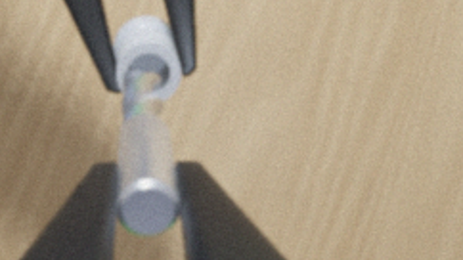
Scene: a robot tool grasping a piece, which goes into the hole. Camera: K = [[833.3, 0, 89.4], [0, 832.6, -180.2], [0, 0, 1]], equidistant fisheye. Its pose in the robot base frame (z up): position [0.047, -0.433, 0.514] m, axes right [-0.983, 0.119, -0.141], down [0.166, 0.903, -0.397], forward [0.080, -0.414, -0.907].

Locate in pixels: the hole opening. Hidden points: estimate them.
[148, 73]
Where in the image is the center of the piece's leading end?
[141, 79]
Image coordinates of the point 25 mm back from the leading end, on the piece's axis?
[143, 104]
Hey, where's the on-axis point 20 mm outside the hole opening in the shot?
[150, 92]
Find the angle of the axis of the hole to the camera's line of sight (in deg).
13
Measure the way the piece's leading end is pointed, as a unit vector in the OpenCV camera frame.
[0.05, 0.08, 1.00]
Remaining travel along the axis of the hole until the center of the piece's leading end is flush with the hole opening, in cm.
Can't tell exactly from nearly end-on: about 0 to 1 cm. A look from the side would help.
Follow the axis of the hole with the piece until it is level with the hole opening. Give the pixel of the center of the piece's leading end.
[141, 75]
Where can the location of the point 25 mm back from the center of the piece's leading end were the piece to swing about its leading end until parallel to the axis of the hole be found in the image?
[143, 104]
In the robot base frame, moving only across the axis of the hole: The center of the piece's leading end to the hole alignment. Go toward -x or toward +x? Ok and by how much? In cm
0.2 cm -x
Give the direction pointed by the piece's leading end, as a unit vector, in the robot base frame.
[0.04, -0.33, -0.94]
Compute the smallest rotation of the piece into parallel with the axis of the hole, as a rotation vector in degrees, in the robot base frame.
[0, 0, 0]
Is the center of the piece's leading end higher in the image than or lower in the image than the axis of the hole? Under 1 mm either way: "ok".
ok
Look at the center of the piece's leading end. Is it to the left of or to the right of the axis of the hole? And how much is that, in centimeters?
0.2 cm left
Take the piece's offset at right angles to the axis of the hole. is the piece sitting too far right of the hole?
no
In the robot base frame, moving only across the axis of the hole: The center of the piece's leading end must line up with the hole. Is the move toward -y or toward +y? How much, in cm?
0.0 cm
